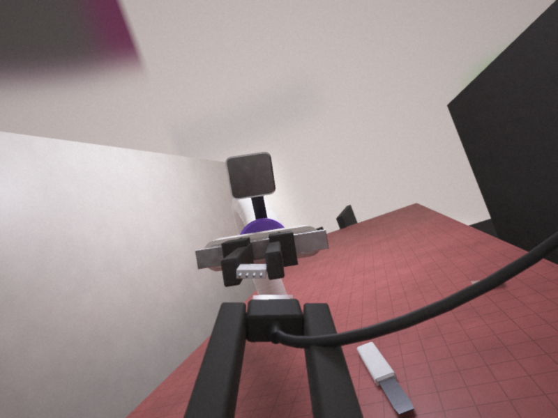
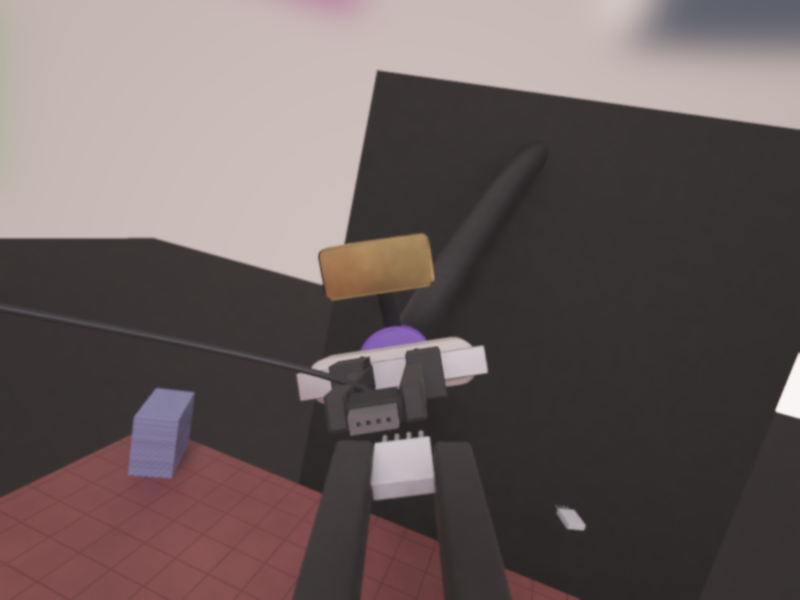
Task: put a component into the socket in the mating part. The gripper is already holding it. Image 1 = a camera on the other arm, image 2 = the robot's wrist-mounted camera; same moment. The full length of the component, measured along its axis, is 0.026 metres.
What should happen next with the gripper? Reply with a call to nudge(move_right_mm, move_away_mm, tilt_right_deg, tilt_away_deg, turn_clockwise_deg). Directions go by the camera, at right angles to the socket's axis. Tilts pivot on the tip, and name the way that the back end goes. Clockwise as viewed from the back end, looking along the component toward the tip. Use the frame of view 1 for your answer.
nudge(10.2, 3.6, -2, -6, -1)
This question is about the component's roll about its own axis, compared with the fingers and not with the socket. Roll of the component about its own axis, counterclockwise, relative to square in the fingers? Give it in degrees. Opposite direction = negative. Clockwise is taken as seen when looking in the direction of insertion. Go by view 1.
8
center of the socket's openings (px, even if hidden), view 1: [272, 302]
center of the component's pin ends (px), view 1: [250, 276]
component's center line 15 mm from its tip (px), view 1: [252, 271]
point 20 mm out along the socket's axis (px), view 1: [271, 286]
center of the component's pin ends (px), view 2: [403, 435]
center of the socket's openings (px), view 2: [373, 422]
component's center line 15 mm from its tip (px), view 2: [403, 463]
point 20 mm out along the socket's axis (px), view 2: [371, 445]
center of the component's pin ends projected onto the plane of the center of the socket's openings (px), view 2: [401, 407]
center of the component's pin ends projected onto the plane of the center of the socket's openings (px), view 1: [248, 294]
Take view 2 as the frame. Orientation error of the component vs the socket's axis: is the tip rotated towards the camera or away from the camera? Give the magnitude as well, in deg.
7 deg towards
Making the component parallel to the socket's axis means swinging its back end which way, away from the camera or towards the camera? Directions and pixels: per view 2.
towards
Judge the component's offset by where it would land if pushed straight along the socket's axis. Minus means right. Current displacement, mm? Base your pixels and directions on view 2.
-9.4 mm
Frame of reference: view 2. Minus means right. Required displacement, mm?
9.4 mm
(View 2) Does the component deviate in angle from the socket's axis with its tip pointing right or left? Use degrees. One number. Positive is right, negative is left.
1
